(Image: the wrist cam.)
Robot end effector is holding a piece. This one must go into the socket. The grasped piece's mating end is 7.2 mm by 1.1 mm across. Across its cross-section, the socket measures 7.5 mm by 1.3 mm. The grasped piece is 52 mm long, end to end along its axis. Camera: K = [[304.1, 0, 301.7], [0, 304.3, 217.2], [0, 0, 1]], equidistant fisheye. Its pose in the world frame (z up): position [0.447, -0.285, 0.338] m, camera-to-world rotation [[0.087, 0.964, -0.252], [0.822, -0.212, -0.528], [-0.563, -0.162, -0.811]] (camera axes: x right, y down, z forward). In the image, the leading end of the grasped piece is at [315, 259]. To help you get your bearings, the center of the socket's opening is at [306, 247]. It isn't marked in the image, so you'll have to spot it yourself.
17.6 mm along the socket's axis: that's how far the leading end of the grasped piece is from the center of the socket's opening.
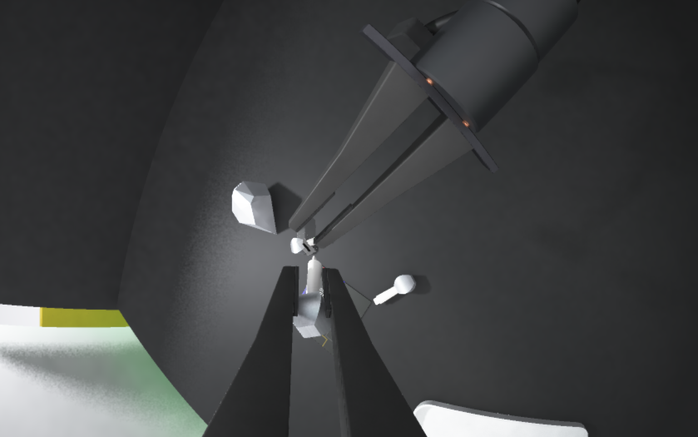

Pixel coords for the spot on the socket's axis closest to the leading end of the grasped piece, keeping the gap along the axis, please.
[306, 265]
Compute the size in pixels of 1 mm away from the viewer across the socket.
1.2
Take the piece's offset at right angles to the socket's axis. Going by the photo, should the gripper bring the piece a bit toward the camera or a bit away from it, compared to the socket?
A bit away from the camera, 4.1 mm.
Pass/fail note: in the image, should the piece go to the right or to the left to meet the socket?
To the left
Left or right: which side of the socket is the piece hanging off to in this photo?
right
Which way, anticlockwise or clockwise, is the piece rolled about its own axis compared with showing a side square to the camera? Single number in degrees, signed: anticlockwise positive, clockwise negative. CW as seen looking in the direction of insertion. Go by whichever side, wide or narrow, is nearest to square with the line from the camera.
24.7
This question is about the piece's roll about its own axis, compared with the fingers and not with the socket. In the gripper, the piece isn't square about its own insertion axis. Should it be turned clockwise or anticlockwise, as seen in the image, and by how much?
clockwise, 26.3°
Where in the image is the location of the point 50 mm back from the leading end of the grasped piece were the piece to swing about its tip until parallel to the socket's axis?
[317, 325]
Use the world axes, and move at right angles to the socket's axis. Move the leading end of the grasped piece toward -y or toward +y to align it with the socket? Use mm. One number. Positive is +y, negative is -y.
-6.5
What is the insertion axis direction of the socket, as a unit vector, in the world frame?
[-0.72, -0.32, -0.61]
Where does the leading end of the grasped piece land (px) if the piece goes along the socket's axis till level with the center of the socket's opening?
[315, 242]
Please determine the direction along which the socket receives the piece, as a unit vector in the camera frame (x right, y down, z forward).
[0.02, -0.53, 0.85]
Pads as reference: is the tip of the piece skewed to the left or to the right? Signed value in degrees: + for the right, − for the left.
4.3
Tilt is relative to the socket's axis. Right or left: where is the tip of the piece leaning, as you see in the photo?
right
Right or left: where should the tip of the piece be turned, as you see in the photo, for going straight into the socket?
left
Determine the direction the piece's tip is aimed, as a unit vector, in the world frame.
[-0.75, -0.23, -0.62]
